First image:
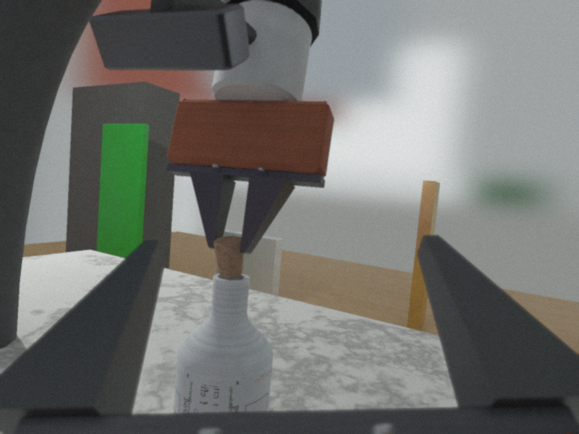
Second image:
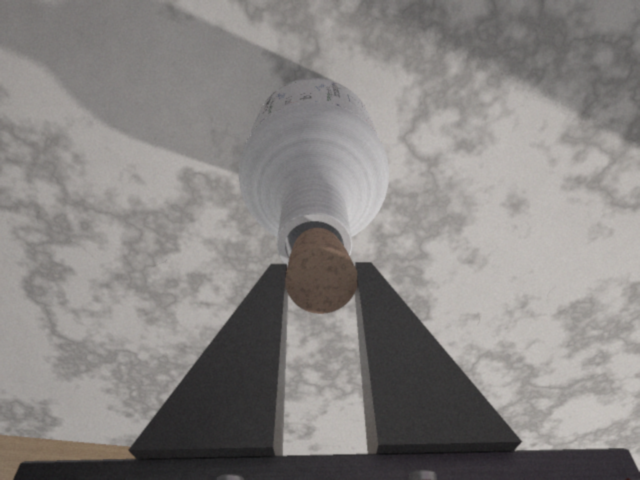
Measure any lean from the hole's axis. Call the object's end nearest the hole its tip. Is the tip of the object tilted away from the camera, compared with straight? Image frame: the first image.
Yes
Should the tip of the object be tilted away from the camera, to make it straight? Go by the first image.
No
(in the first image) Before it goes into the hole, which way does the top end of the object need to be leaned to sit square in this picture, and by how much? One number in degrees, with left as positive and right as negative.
-8°
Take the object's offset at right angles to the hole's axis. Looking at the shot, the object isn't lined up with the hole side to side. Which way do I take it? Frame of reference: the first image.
Right
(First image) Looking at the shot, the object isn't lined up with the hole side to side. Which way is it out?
Left
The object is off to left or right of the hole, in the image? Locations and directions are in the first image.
Left
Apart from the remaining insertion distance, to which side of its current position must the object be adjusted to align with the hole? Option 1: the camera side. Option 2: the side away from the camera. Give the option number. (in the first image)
1
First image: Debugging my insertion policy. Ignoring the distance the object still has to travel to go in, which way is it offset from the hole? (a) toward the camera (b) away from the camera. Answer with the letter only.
b
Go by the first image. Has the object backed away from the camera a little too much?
Yes
